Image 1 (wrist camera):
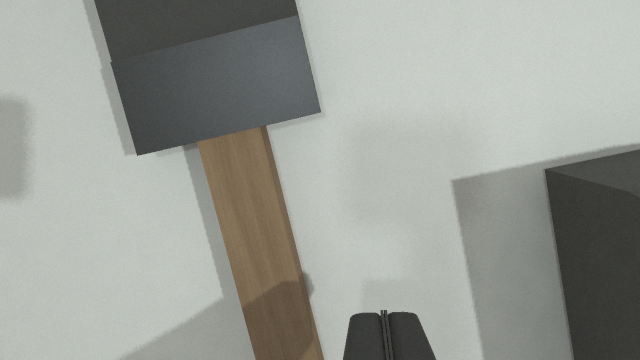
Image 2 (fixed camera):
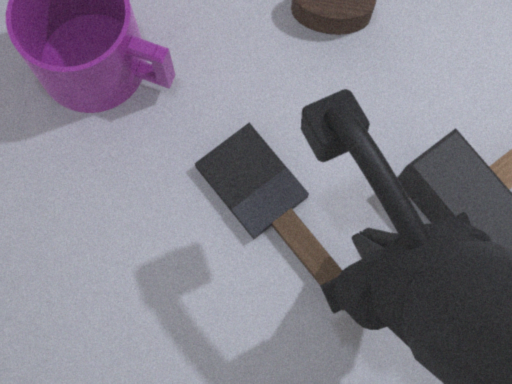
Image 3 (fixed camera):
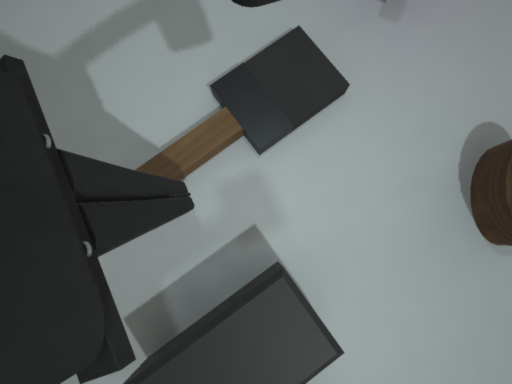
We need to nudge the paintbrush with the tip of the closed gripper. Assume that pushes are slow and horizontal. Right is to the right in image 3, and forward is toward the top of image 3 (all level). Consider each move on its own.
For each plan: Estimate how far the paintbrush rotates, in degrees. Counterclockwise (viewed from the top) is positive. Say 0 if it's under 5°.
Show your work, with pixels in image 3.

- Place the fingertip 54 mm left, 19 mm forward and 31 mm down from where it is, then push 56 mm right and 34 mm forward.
Center of mass: (246, 113)
Path: (109, 173) to (202, 120)
Looking along the push, its line passes 9 mm left of the center of mass.
The fingertip meets that side 84° from head-on, so it slides along it, and the force ends up near the center of mass.
Answer: 0

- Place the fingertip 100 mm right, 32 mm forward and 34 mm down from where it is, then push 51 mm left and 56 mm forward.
Center of mass: (246, 113)
Path: (358, 154) to (276, 72)
Looking along the push, its line passes 34 mm right of the center of mass.
Pushing on the right turns it counterclockwise.
Answer: 28

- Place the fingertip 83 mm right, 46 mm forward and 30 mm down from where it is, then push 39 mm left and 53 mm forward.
Center of mass: (246, 113)
Path: (333, 130) to (269, 53)
Looking along the push, its line passes 36 mm right of the center of mass.
Pushing on the right turns it counterclockwise.
Answer: 36

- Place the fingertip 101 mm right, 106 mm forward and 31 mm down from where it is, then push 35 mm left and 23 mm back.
Center of mass: (246, 113)
Path: (356, 43) to (303, 75)
Looking along the push, its line passes 1 mm right of the center of mass.
That leaves almost no lever to turn it.
Answer: 0

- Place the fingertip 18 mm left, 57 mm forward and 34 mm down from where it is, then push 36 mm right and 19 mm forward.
Center of mass: (246, 113)
Path: (172, 117) to (228, 90)
Looking along the push, its line passes 20 mm left of the center of mass.
Pushing on the left turns it clockwise.
Answer: -8

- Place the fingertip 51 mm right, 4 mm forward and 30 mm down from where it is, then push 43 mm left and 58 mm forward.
Center of mass: (246, 113)
Path: (282, 197) to (212, 106)
Looking along the push, its line passes 15 mm left of the center of mass.
Pushing on the left turns it clockwise.
Answer: -24
